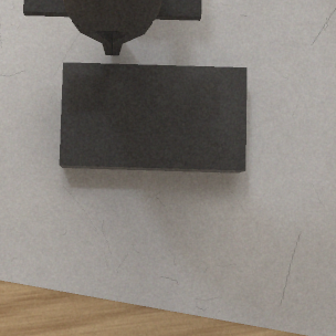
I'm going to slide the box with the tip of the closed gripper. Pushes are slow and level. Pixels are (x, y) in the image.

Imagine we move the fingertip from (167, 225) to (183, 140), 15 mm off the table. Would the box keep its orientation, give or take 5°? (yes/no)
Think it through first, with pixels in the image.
In the image, it goes mostly up.
The center of mass is at (152, 118).
The push's line passes right of the center of mass.
Pushing up, right of the center of mass, turns it counterclockwise.
Answer: no
